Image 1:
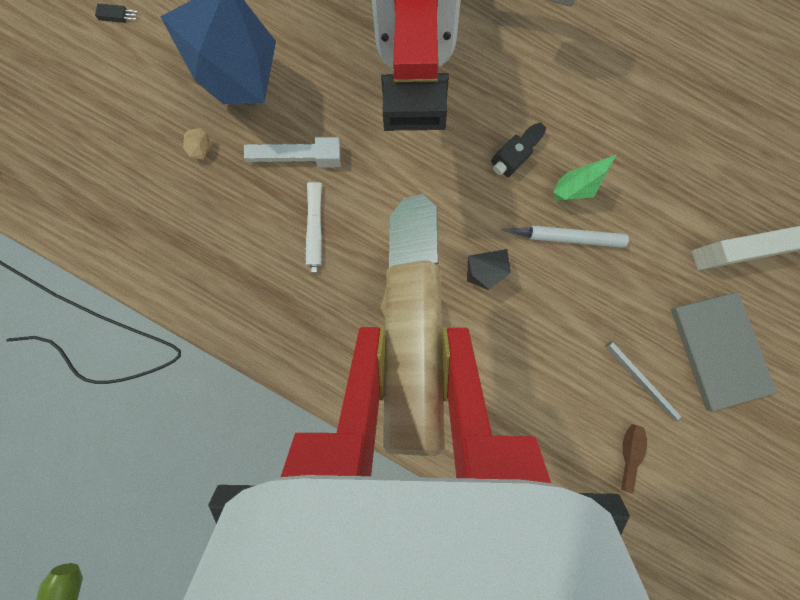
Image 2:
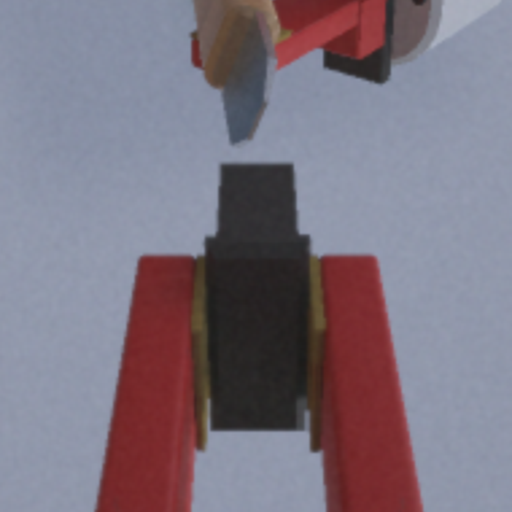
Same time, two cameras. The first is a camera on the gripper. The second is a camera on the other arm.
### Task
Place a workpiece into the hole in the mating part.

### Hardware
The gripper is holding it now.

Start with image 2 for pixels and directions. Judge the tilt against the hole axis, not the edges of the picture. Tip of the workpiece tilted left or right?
Right
